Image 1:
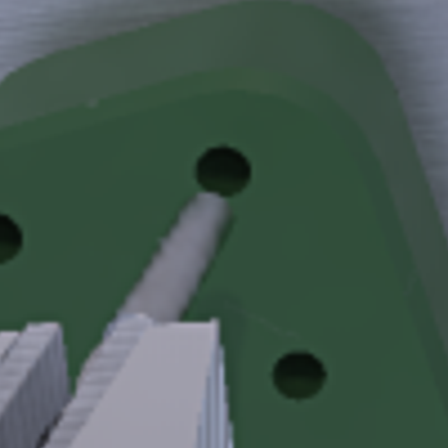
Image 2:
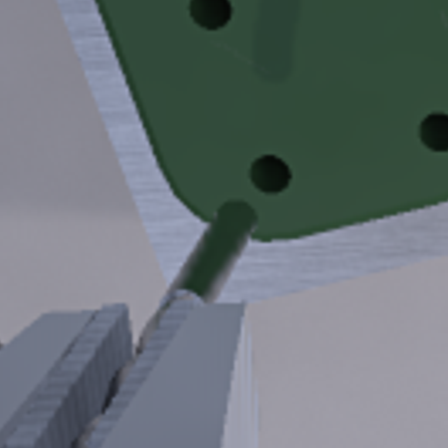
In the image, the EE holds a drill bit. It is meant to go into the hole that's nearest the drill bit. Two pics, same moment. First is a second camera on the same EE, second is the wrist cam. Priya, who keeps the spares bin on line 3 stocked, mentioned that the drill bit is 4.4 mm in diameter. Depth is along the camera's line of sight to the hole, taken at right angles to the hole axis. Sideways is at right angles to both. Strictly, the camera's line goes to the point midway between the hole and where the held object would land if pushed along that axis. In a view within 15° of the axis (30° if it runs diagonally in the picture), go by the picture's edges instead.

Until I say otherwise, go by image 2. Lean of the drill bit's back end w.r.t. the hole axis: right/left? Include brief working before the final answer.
Leading end at (237, 217)
20 mm back along its center line: (193, 292)
If it were straight, that would be at (179, 294)
The difference has a component of 14.5 px right
At about 10.67 px/mm, that's 14.5 / 10.67 = 1.4 mm
Its back end leans asin(1.4 / 20) = 4° that way, so its leading end points left
Answer: Right
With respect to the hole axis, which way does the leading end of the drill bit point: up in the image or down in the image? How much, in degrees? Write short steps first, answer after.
Leading end at (237, 217)
20 mm back along its center line: (193, 292)
If it were straight, that would be at (179, 294)
The difference has a component of 1.1 px up in the image
At about 9.81 px/mm, that's 1.1 / 9.81 = 0.1 mm
Its back end leans asin(0.1 / 20) = 0° that way
Answer: 0°
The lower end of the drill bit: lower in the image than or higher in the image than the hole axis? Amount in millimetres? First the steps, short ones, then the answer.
Leading end at (237, 217), hole at (270, 174)
Gap along the axis ≈ 12.2 mm
Pushed straight in, it lands at (267, 178)
Its miss has a component of 4.1 px down in the image
Scale that way ≈ 8.39 px/mm
Offset = 4.1 / 8.39 = 0.5 mm
Answer: Lower, 0.5 mm
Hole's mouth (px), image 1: (223, 171)
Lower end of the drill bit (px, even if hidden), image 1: (207, 216)
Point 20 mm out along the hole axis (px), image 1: (189, 258)
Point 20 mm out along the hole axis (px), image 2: (219, 241)
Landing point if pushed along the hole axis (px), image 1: (227, 166)
